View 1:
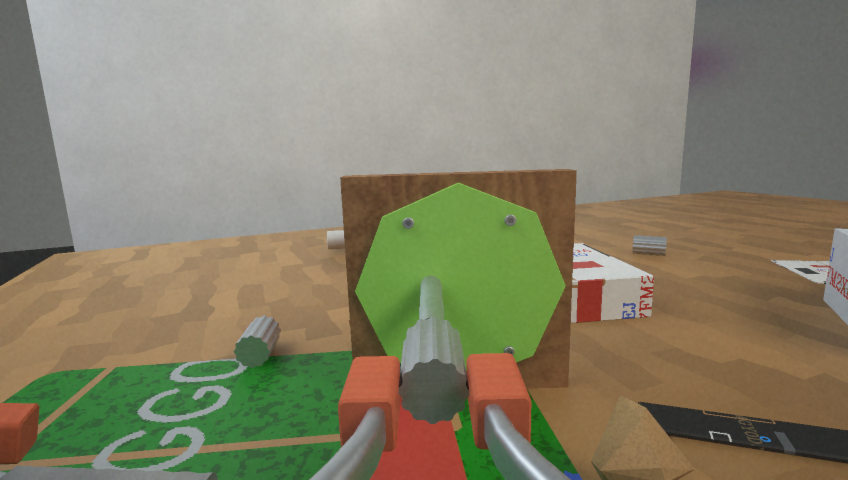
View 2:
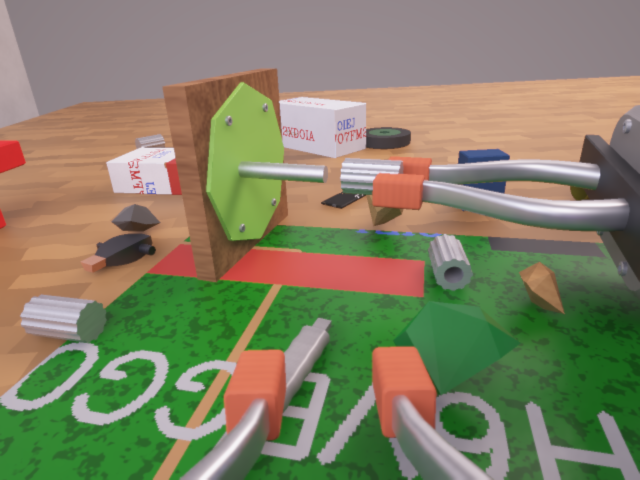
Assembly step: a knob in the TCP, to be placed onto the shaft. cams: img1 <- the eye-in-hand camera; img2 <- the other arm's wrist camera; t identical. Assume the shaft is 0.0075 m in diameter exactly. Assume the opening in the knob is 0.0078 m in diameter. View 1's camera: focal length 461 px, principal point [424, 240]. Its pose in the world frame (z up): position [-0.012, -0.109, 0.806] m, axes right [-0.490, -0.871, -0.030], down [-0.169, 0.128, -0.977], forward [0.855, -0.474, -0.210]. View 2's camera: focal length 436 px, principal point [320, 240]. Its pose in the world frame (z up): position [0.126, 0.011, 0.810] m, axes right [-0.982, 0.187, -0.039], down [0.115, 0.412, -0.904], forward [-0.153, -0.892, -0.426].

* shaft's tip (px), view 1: [432, 330]
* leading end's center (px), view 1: [432, 343]
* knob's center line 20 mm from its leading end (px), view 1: [433, 383]
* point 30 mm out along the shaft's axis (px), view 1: [433, 386]
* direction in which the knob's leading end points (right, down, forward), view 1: [0.01, -0.21, 0.98]
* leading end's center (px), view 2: [345, 175]
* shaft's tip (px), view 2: [325, 174]
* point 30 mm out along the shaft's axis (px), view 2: [394, 178]
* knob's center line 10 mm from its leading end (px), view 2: [368, 177]
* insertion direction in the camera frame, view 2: [-0.95, -0.10, 0.31]
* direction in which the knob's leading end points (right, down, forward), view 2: [-0.95, -0.10, 0.31]
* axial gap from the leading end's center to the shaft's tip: 8.9 mm
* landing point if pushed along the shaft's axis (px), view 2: [325, 174]
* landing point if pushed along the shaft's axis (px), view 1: [432, 330]
